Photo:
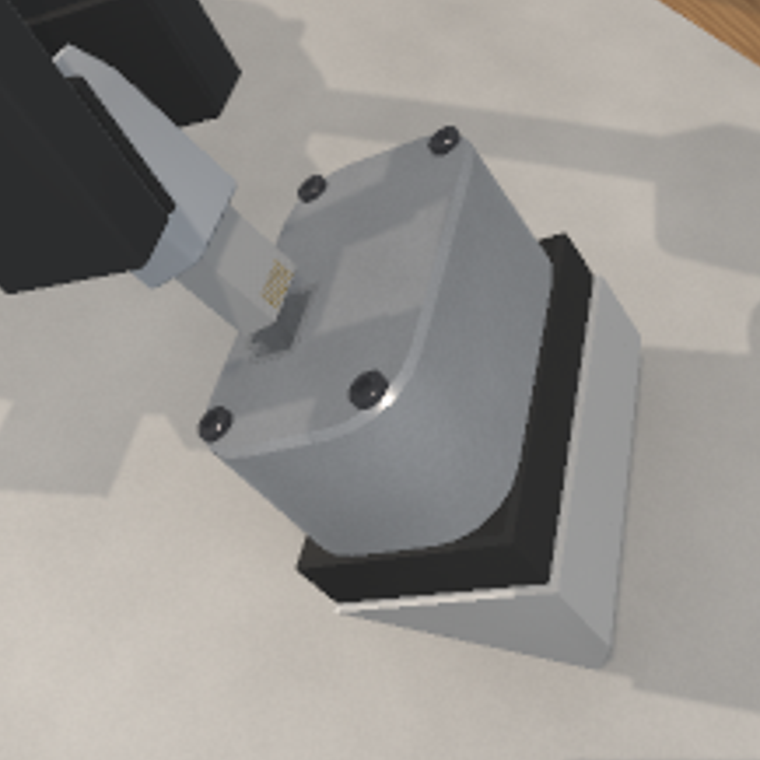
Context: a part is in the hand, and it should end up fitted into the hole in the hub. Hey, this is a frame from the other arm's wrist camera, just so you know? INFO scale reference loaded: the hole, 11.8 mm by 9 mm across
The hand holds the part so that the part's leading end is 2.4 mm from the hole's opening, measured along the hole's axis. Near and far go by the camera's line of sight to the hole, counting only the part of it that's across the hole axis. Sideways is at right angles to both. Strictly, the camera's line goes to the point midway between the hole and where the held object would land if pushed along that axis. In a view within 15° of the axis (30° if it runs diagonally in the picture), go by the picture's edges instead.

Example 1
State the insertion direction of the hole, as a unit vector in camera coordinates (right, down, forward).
[0.51, 0.62, 0.60]

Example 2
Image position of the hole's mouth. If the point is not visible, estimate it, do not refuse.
(284, 323)

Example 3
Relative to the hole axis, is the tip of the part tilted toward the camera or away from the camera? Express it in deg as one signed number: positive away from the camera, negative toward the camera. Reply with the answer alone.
-7

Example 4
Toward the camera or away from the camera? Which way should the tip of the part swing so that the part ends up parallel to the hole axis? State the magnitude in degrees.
Away, 7 degrees

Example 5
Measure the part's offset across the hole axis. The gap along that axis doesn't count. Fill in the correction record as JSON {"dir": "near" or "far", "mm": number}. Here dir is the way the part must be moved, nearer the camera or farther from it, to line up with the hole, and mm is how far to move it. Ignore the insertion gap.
{"dir": "near", "mm": 2.7}

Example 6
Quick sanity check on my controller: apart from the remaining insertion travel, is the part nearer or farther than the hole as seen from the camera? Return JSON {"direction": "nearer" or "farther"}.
{"direction": "farther"}

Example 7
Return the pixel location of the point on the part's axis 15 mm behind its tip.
(196, 236)

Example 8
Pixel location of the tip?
(272, 302)

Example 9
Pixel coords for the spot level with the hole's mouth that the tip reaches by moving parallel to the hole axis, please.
(282, 312)

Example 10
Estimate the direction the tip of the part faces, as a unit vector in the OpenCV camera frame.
[0.63, 0.60, 0.50]

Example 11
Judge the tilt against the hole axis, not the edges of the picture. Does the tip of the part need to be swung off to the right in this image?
No.

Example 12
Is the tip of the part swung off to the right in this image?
Yes.

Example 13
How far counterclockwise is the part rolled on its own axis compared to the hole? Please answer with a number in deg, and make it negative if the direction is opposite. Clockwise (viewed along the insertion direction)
2

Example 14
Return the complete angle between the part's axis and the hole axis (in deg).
9 degrees
